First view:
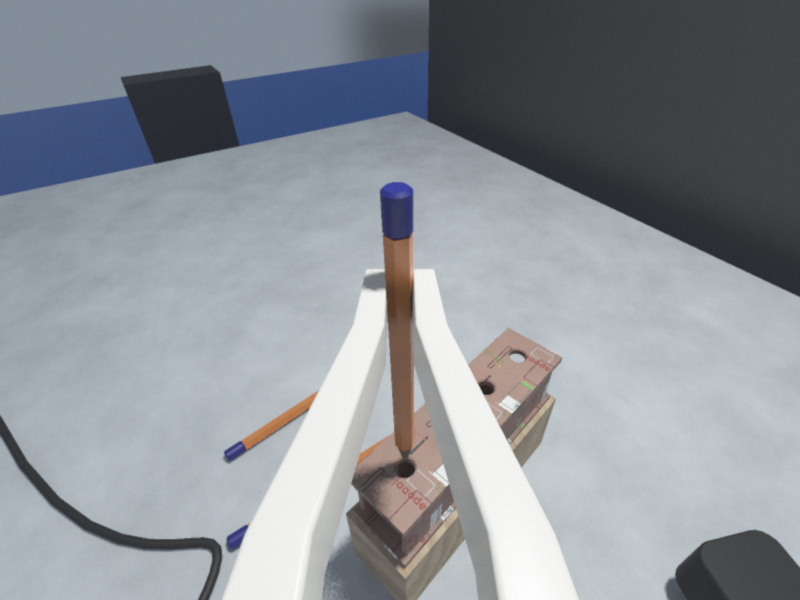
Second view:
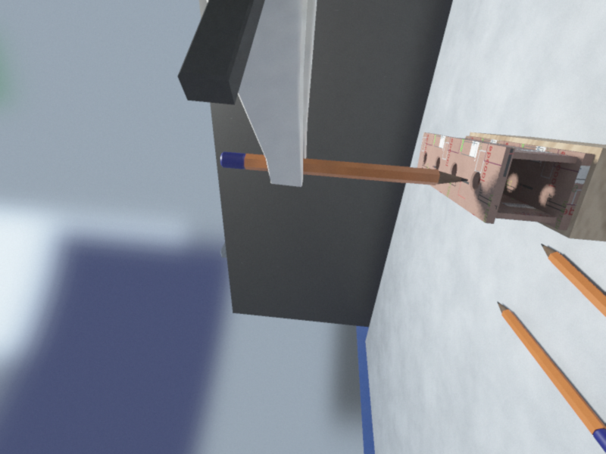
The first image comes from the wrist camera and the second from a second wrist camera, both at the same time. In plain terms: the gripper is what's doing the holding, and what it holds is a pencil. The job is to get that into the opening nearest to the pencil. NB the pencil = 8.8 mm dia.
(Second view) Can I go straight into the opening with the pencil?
Yes. It's lined up and straight, so guide it straight in.

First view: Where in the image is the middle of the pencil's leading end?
(405,462)

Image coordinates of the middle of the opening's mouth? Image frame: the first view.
(404,467)

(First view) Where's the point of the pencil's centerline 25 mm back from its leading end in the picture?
(404,431)

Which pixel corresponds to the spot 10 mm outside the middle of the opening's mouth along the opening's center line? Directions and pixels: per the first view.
(404,455)

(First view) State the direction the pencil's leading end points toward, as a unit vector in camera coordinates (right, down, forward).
[0.03, 0.77, 0.64]

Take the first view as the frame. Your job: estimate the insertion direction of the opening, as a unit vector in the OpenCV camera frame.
[0.03, 0.77, 0.64]

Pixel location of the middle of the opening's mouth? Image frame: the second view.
(475,180)

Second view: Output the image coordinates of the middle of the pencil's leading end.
(467,180)

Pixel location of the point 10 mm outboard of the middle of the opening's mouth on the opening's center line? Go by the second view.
(456,179)

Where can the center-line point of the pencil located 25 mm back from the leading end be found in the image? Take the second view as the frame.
(421,176)

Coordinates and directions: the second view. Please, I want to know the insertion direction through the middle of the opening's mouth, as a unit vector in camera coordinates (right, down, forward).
[0.99, 0.09, -0.04]

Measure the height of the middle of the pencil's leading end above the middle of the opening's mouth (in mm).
3.7 mm

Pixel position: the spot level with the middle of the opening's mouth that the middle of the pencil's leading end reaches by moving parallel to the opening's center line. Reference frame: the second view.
(474,180)

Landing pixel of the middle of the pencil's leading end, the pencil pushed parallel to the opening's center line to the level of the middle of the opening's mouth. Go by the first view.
(405,466)
